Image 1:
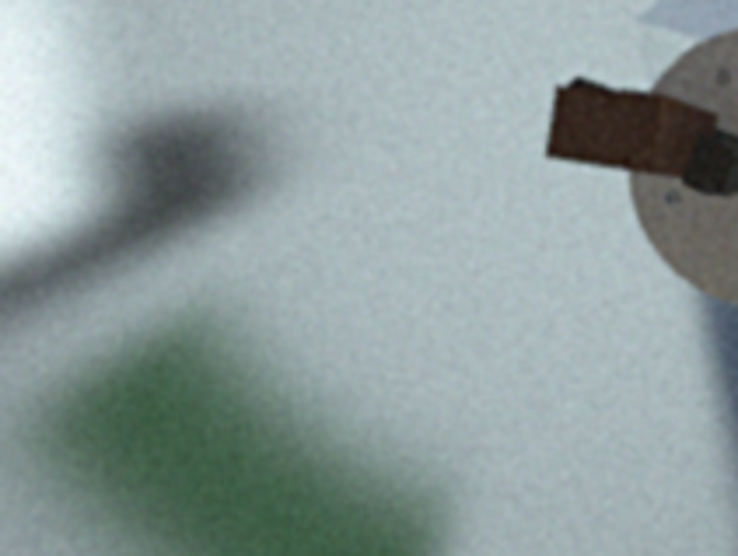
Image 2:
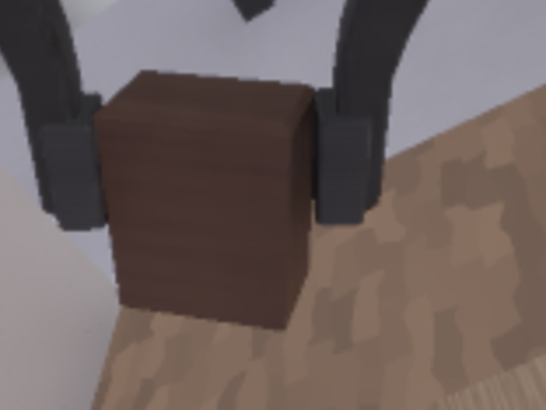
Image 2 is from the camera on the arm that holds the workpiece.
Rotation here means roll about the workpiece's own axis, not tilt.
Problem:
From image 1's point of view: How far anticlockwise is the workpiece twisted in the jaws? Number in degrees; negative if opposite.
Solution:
16
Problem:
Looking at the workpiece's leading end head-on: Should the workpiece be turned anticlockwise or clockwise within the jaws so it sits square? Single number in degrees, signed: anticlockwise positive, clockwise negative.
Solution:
-16
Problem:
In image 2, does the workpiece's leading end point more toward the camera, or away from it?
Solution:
Away
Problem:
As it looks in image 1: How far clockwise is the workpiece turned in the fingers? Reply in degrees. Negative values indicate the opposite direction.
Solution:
-16
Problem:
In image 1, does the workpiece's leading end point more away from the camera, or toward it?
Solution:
Toward
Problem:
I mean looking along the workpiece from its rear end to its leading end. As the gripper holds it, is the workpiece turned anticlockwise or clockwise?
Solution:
Clockwise
